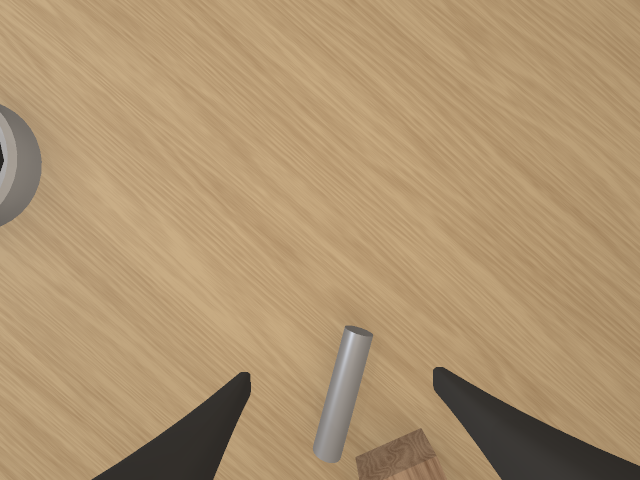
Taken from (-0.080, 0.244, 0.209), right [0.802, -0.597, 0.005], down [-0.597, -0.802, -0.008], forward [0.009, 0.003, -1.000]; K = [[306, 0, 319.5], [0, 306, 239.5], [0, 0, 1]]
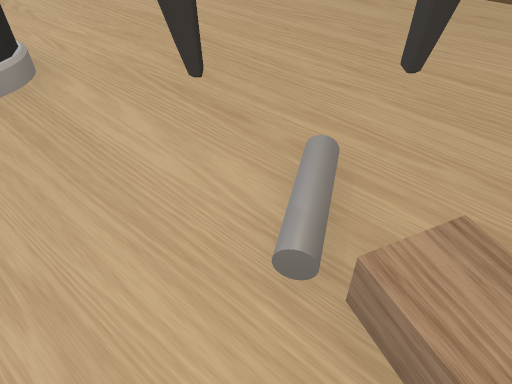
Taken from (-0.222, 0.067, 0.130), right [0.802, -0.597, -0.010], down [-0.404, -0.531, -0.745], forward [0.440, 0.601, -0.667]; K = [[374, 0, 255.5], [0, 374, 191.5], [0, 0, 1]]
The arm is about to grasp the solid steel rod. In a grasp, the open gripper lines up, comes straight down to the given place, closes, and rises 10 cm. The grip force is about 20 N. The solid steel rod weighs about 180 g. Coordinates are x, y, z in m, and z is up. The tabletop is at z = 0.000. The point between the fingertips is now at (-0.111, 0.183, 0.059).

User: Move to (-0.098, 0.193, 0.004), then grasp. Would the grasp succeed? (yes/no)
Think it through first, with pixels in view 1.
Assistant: Open fingertips: (274, 321) and (407, 318)
Their height above the table: 0.004 m
Way in: clear.
The fingers overlap it by 0.015 m from their tips.
They only catch its edge, so the first finger pushes it aside.
Answer: no
